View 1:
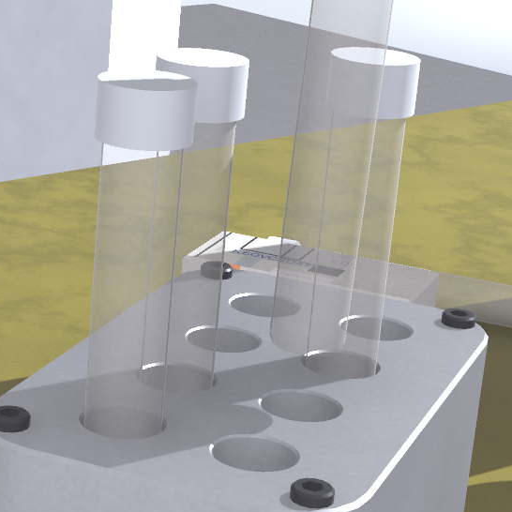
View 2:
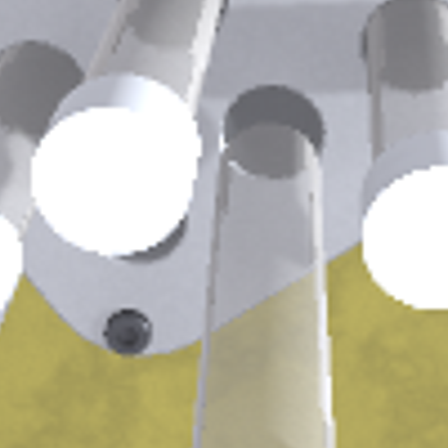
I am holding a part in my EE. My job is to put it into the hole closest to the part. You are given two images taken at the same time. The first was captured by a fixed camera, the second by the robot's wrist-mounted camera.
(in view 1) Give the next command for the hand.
It's lined up and straight, so slide it straight in.

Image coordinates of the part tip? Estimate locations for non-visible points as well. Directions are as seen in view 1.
(306, 344)

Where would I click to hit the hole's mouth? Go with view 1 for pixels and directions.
(300, 405)

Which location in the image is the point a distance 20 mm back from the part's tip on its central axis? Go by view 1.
(326, 190)

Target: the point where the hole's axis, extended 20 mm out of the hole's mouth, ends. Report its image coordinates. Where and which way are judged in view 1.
(316, 255)

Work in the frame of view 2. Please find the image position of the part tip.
(269, 165)

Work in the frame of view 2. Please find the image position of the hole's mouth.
(272, 133)

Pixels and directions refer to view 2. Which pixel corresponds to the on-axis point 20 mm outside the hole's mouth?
(263, 222)

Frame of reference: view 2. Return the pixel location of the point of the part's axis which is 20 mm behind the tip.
(267, 263)

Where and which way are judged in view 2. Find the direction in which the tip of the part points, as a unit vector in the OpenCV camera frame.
[-0.02, -0.33, 0.94]

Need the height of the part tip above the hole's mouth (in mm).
8.2

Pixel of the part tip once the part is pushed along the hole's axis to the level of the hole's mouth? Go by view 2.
(272, 131)

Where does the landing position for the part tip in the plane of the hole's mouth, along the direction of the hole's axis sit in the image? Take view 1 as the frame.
(299, 404)
